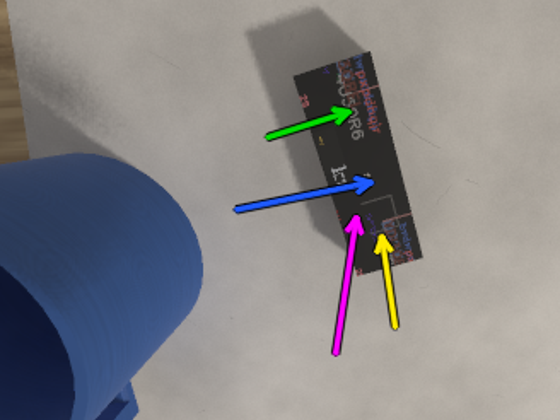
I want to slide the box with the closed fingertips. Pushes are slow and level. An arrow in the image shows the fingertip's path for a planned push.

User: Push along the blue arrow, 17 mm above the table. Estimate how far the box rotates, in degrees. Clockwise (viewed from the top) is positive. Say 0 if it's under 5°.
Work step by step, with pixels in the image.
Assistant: The push goes from (236, 209) to (370, 182).
In the image, it goes mostly right.
The center of mass is at (363, 170).
The push's line passes below the center of mass.
Pushing right, below the center of mass, turns it counterclockwise.
Answer: -20
